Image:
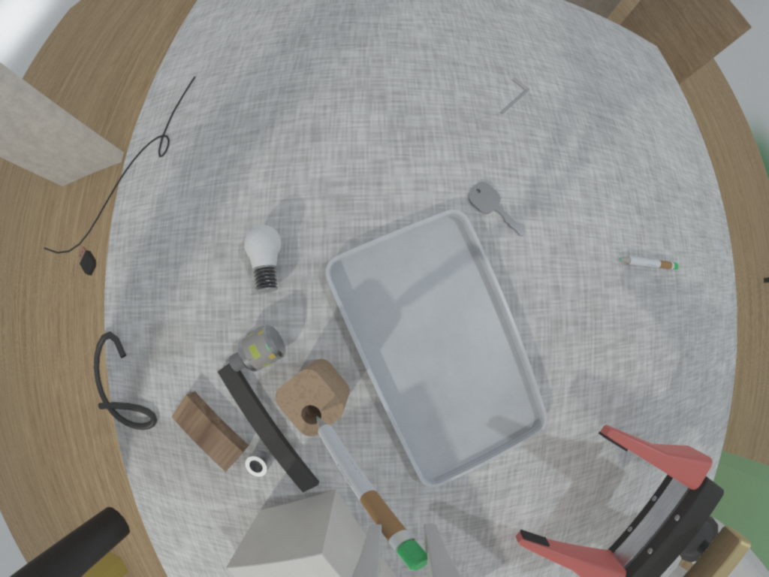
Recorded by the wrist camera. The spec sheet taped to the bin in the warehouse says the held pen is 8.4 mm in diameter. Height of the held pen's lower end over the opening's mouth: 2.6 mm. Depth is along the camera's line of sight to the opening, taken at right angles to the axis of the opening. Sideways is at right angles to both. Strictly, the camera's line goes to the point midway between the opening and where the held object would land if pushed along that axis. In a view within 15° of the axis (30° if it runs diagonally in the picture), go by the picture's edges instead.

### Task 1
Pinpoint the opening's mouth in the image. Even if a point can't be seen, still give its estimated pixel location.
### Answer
x=311, y=414
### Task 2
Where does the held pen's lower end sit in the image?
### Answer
x=317, y=416
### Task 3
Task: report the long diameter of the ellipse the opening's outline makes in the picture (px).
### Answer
21
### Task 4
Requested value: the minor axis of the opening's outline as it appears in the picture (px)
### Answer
19
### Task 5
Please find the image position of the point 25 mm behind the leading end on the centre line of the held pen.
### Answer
x=332, y=441
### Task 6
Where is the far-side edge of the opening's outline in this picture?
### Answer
x=306, y=422
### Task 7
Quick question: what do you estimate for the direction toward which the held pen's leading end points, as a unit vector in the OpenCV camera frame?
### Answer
[-0.50, -0.21, 0.84]
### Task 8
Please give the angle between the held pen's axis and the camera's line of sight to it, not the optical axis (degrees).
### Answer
38
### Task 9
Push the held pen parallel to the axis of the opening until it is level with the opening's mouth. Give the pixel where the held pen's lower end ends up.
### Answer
x=317, y=415
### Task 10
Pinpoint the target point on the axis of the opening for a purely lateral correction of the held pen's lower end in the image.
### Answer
x=310, y=416
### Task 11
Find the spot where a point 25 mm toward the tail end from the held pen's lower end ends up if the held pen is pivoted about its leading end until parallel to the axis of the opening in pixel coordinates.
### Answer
x=308, y=431
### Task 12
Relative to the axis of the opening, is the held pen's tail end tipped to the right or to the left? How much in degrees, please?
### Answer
32° right
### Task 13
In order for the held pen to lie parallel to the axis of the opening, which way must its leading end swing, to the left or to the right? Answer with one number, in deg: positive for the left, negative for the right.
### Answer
-32
